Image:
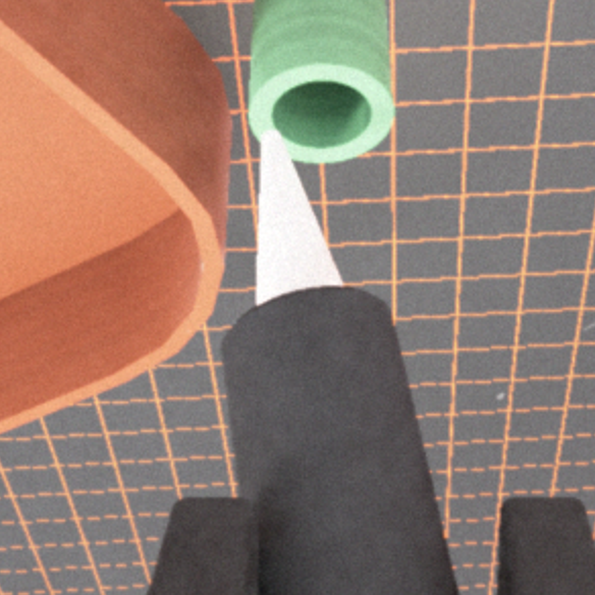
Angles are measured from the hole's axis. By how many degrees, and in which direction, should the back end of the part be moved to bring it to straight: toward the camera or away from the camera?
6°, toward the camera
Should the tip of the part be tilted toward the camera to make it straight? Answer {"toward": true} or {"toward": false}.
{"toward": false}
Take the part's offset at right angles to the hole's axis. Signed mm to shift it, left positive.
-6 mm
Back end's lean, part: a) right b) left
a
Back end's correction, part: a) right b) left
b
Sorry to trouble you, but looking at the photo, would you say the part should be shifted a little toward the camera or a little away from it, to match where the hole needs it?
toward
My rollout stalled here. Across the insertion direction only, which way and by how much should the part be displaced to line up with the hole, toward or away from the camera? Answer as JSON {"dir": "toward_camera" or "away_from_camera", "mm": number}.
{"dir": "toward_camera", "mm": 2}
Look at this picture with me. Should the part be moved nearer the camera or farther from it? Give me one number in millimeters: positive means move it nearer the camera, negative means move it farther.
+2 mm
